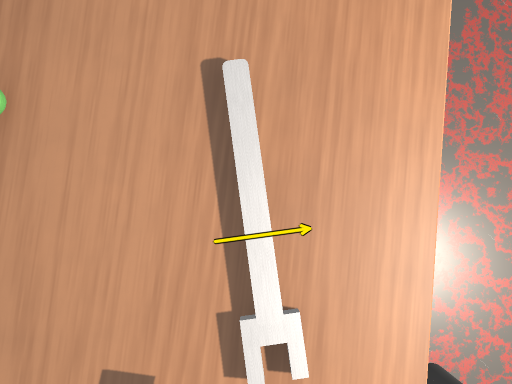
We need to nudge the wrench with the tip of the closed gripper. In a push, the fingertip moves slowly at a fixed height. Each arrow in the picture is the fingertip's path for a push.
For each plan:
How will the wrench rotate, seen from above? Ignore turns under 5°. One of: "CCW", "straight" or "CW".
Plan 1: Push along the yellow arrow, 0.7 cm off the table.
CCW
